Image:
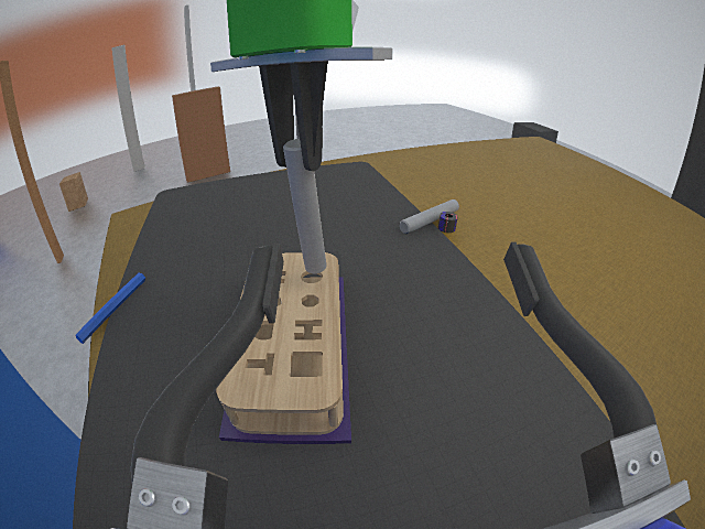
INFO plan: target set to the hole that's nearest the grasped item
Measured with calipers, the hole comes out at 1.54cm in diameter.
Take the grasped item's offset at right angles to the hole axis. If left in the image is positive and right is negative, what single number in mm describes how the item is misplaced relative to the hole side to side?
-3 mm
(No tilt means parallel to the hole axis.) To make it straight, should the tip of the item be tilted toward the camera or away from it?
The tip should be tilted 7° toward the camera.
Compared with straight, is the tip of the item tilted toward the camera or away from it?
The tip is tilted 7° away from the camera.
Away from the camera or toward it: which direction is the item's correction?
Away from the camera.
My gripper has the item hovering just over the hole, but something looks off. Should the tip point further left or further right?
Further left.
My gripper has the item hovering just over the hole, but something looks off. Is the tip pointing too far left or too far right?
Too far right.
